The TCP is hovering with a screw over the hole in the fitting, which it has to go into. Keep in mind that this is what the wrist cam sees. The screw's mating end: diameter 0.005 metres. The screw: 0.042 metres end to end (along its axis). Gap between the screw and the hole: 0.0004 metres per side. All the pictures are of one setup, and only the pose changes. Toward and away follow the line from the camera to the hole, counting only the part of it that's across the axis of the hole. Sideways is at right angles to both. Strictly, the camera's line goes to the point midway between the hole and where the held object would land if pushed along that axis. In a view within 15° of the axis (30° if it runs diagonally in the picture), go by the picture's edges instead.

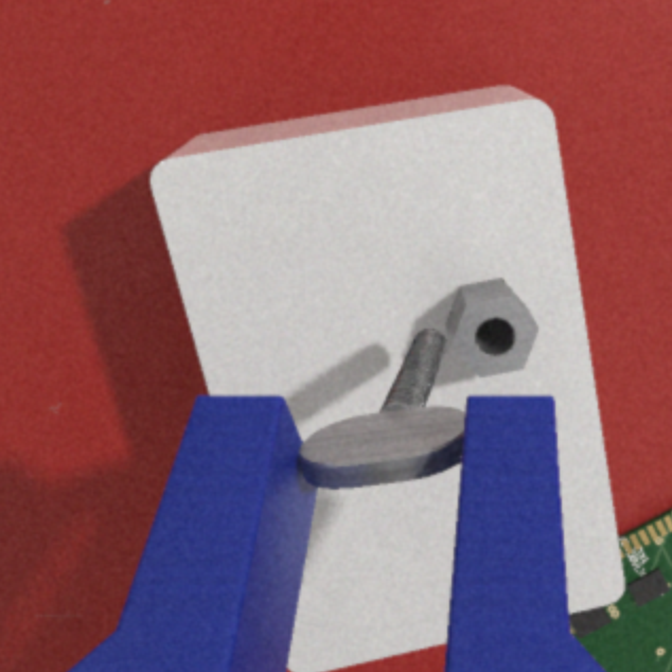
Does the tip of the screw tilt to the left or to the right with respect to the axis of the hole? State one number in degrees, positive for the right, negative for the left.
+12

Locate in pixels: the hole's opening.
(495, 337)

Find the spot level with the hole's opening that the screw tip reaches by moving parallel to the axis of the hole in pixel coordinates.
(430, 341)

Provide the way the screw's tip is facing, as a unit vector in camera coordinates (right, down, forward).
[0.00, -0.35, 0.94]

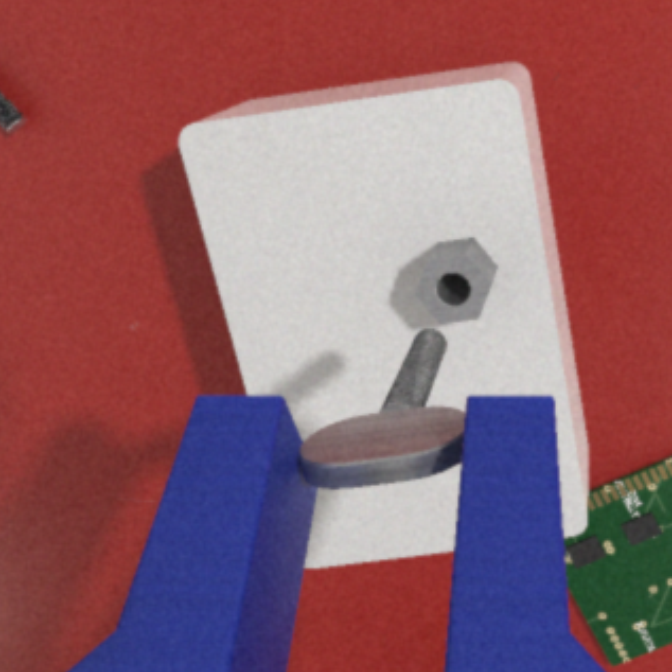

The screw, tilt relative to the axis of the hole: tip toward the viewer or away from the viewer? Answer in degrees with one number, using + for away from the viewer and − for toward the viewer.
0

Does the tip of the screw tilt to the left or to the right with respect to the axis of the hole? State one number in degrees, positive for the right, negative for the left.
0

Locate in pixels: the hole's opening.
(453, 289)

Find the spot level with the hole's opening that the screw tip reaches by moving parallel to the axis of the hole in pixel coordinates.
(453, 289)

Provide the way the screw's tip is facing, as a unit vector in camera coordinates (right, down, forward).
[0.00, -0.35, 0.94]

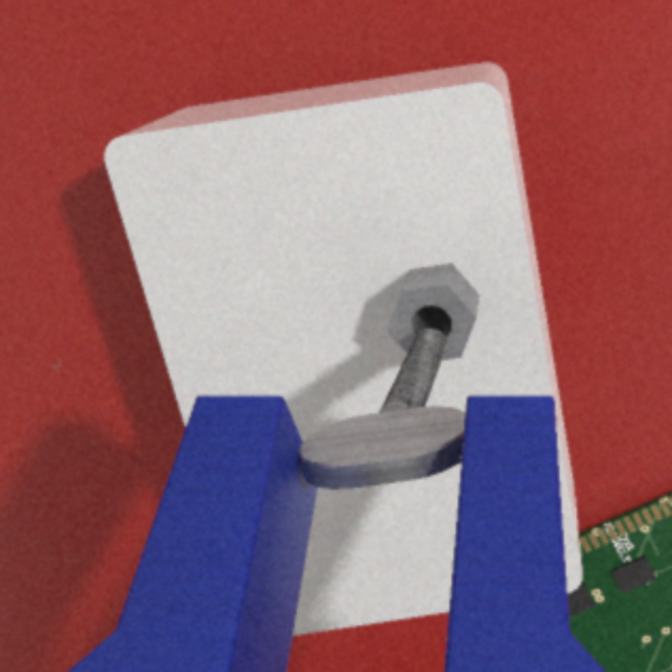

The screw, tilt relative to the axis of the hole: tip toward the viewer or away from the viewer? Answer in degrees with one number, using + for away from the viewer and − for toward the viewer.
-1

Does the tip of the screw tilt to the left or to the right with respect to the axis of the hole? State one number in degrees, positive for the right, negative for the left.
+3

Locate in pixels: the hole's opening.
(431, 324)

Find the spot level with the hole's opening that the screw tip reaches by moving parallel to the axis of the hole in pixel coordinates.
(432, 338)

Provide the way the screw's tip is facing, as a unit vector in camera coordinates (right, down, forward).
[0.00, -0.35, 0.94]

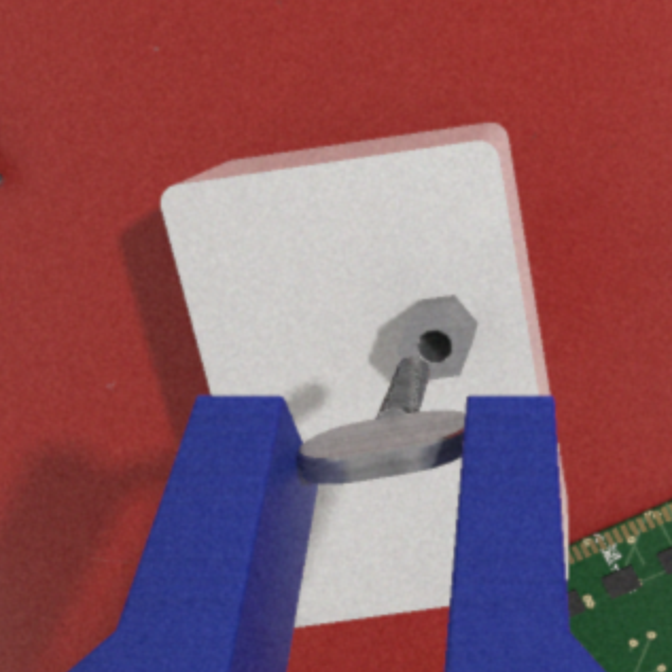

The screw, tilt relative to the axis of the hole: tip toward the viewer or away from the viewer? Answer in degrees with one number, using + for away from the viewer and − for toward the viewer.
+5

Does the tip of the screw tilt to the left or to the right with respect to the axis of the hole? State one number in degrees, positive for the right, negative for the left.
-1

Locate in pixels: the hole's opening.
(434, 346)

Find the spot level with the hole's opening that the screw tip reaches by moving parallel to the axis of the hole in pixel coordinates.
(433, 323)

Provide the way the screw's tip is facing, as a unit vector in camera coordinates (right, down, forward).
[-0.08, -0.23, 0.97]
